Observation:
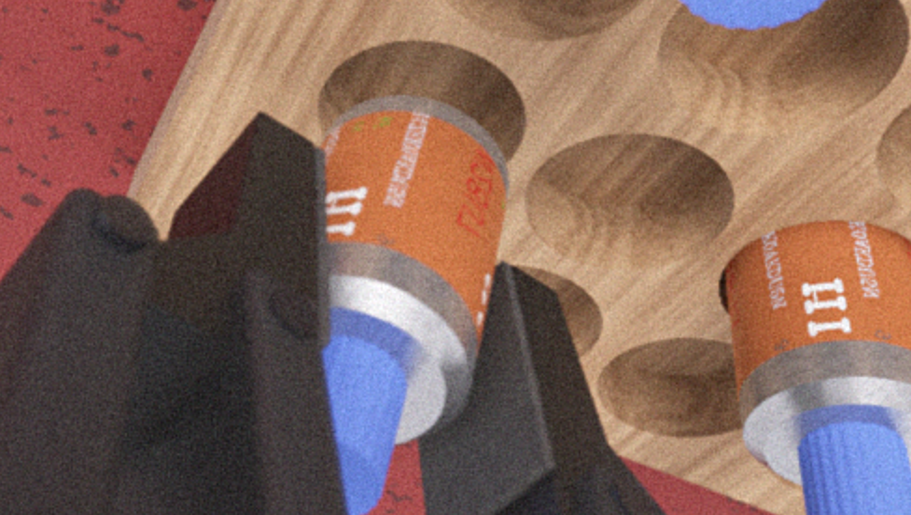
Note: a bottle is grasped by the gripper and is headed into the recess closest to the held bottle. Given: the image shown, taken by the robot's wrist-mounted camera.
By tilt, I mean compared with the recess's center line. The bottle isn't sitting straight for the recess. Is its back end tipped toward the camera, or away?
Toward
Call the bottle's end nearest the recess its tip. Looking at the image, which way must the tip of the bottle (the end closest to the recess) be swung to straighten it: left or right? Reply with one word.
left
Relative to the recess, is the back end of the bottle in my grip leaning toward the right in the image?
No
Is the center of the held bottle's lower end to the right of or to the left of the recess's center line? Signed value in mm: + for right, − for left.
0
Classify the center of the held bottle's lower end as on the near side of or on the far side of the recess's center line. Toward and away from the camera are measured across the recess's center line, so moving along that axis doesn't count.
far side
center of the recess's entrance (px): (420,120)
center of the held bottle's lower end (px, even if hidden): (414,167)
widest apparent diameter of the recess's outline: 209 px
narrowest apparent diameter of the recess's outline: 150 px
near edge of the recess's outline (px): (429,41)
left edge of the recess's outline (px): (317,108)
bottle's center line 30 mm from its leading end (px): (359,346)
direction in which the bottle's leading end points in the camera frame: [0.28, -0.59, 0.76]
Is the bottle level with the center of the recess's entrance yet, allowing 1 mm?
no
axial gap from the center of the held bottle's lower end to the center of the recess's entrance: 6 mm
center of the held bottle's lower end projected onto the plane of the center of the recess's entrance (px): (418,132)
